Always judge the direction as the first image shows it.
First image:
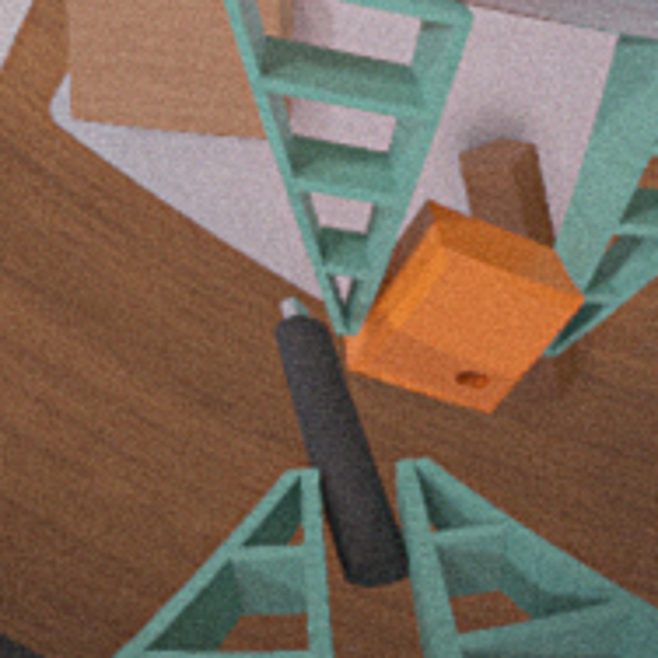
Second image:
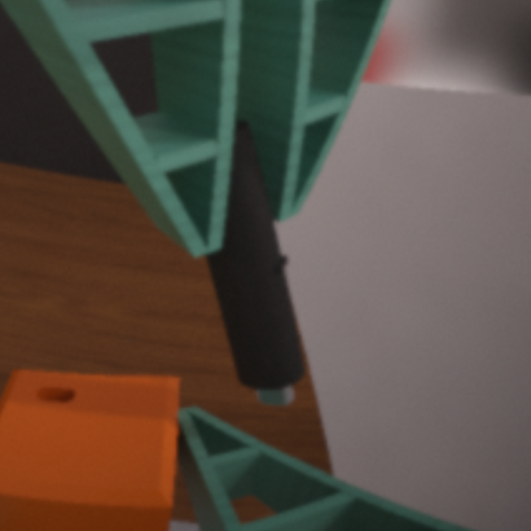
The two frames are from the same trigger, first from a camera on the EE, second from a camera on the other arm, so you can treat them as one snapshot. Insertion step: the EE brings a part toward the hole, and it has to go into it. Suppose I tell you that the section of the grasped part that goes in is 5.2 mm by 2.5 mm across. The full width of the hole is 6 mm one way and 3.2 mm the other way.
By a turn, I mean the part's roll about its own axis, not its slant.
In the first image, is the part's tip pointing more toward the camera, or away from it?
away
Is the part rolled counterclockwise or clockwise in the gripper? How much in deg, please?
counterclockwise, 28 degrees
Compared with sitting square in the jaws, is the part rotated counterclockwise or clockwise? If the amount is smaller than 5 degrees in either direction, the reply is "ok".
counterclockwise
